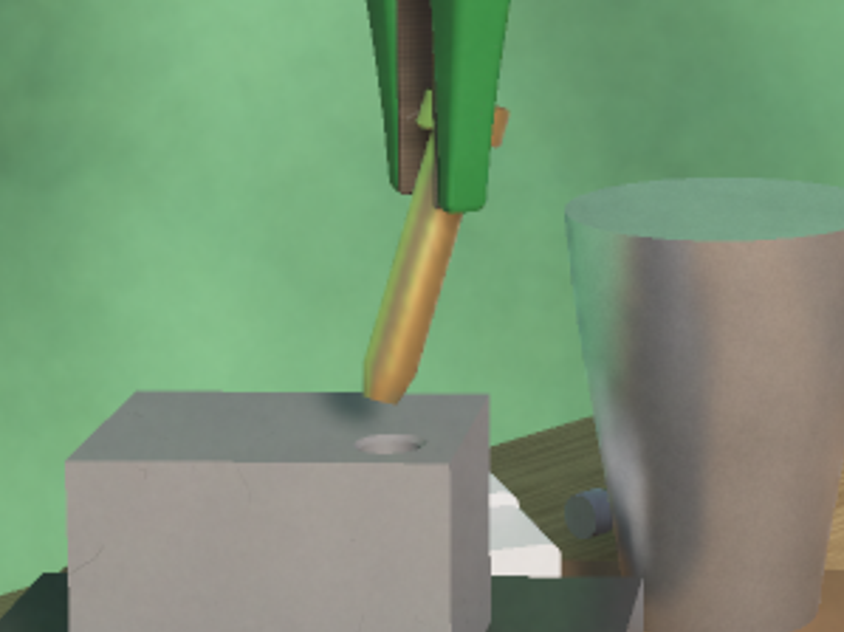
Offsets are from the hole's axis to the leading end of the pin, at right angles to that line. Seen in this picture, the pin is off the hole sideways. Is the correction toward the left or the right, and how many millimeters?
Toward the right, 2 mm
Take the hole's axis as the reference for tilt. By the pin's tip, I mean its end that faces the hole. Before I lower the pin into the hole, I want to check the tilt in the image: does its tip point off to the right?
No
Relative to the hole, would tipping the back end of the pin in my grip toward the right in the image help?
No
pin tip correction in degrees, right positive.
16.8
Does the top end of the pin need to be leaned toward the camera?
Yes
